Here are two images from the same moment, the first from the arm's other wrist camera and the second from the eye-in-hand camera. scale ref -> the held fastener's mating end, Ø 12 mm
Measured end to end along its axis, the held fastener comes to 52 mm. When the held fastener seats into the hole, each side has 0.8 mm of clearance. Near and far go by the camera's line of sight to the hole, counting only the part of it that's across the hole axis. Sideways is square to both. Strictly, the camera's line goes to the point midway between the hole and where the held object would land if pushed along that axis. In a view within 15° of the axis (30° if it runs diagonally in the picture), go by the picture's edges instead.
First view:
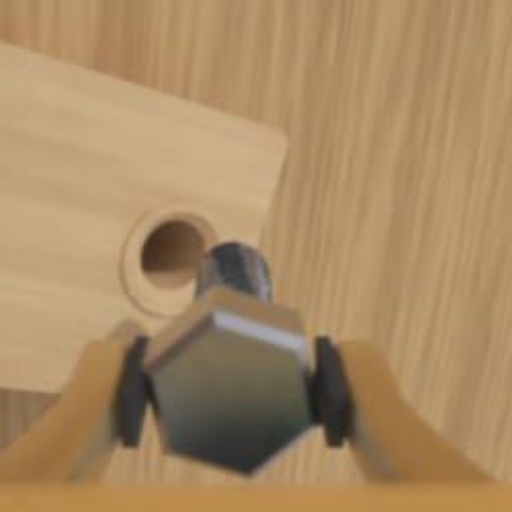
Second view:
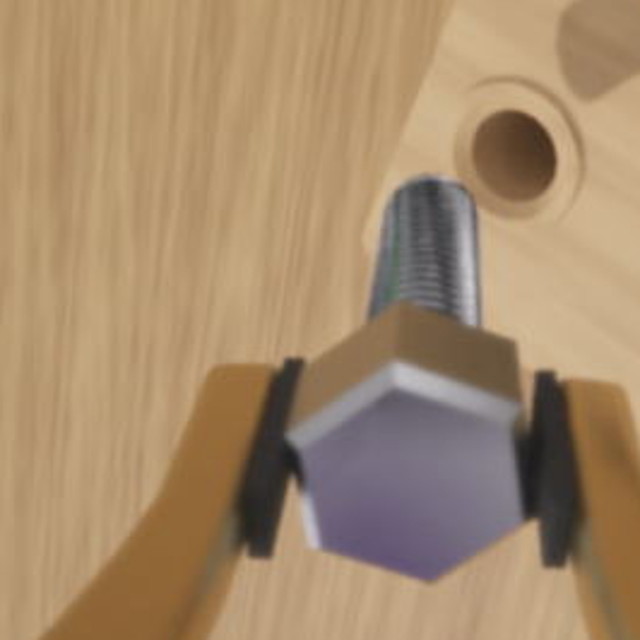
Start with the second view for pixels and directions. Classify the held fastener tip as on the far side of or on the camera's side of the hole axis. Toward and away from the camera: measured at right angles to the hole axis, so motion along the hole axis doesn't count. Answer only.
far side

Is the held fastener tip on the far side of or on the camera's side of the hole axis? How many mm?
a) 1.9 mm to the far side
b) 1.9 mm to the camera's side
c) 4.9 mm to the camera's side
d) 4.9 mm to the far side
a

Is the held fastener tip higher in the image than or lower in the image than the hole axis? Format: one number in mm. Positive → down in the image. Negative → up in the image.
+1.8

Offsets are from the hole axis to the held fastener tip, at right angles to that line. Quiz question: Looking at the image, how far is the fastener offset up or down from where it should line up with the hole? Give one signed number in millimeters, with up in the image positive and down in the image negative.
-1.8 mm

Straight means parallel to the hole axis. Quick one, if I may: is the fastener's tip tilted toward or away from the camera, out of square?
Away

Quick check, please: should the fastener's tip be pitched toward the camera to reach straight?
Yes

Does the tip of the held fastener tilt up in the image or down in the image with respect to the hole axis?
up

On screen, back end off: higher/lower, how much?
Lower, 20°
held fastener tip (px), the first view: [232, 274]
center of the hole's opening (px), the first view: [178, 258]
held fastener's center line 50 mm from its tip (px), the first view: [232, 395]
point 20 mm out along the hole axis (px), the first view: [233, 291]
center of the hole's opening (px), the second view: [507, 159]
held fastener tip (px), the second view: [431, 216]
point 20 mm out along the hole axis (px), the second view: [431, 199]
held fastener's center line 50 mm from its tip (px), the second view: [414, 472]
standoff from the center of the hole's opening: 19.2 mm
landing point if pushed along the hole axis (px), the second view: [503, 176]
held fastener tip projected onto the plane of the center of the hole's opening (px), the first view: [179, 244]

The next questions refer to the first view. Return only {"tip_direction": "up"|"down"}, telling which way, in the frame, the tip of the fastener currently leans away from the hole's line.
{"tip_direction": "up"}

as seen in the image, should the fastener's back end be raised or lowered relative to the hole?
it should be raised.
